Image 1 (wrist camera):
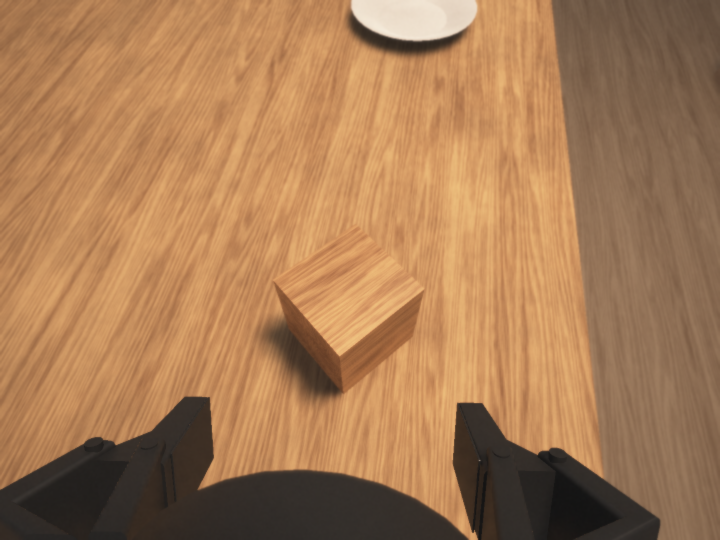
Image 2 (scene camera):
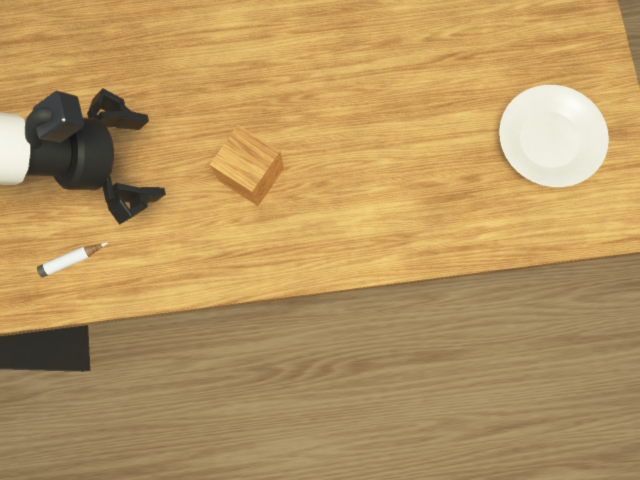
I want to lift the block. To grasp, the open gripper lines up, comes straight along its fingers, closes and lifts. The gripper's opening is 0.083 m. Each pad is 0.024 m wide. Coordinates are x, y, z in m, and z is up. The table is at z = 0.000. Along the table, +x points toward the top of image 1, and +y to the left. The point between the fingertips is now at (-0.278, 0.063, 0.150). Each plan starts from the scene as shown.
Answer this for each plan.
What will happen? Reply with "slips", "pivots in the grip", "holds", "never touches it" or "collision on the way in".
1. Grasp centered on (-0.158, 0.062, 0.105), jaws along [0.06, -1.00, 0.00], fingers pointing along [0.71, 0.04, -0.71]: never touches it
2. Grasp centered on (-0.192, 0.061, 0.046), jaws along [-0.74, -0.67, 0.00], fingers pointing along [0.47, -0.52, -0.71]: collision on the way in
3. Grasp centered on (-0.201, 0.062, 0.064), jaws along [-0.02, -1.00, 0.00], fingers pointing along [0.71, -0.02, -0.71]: slips
